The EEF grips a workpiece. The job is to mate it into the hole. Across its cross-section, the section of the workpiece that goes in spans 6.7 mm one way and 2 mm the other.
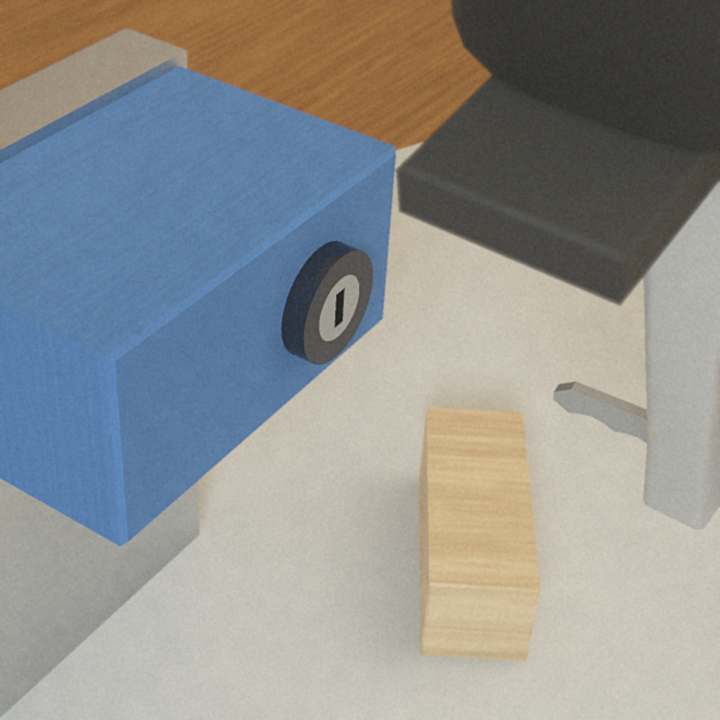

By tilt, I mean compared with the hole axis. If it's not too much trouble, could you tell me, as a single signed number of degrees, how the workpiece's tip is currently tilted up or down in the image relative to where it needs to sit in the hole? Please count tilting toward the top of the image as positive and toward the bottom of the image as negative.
-1.6°
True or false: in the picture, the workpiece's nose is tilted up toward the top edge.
False
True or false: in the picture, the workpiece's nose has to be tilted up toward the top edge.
True
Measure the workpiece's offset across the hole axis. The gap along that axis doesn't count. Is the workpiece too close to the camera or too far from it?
Too far
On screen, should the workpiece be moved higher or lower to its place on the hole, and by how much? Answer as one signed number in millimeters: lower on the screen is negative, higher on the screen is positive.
-2 mm
